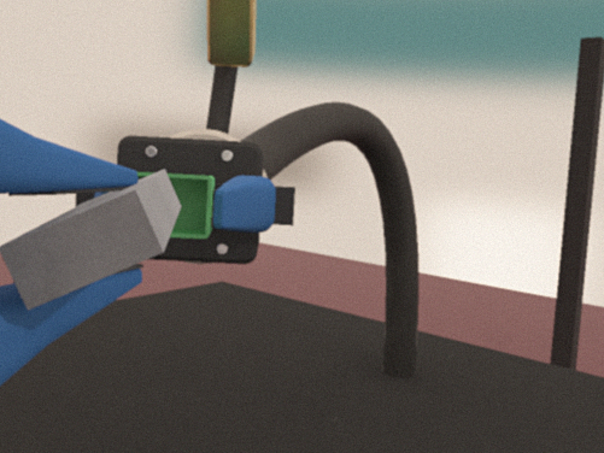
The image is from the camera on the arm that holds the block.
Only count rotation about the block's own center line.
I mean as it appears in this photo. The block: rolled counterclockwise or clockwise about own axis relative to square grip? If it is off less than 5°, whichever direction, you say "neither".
counterclockwise

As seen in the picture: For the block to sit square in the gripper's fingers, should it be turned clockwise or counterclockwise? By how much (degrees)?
clockwise, 20.7°
